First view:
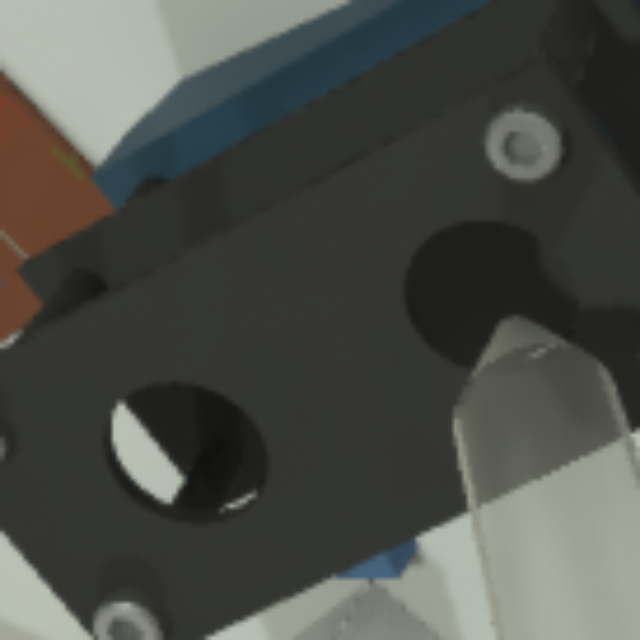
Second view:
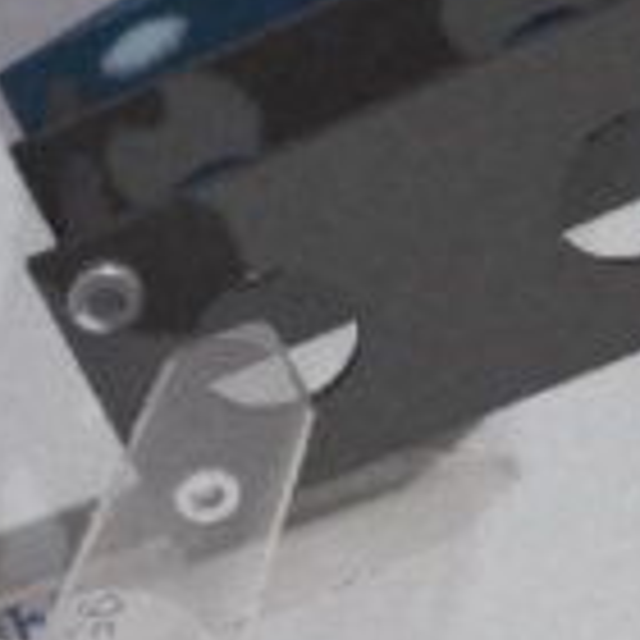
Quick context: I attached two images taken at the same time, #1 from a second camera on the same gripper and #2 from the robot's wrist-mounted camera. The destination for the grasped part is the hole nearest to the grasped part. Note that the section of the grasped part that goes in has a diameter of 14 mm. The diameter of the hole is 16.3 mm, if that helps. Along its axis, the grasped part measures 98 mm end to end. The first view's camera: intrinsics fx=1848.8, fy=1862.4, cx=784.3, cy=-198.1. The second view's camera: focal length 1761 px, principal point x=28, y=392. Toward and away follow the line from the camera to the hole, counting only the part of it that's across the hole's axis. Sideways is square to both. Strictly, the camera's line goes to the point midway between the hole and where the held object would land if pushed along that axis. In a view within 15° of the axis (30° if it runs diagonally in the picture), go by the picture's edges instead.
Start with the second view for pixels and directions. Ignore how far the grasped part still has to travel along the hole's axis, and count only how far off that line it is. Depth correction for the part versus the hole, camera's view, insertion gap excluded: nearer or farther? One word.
farther
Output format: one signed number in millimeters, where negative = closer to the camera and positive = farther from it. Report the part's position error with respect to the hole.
-3.0
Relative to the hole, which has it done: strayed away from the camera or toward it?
toward
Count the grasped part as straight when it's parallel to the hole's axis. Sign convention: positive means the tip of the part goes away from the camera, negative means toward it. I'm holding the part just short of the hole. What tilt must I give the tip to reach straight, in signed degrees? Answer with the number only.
-9
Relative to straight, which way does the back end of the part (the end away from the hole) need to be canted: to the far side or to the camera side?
Far side
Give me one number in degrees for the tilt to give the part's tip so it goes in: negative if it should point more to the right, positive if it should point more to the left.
+19°
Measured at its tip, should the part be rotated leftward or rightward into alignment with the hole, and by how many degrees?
Leftward, 19°
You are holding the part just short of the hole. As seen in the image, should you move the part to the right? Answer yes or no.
Yes
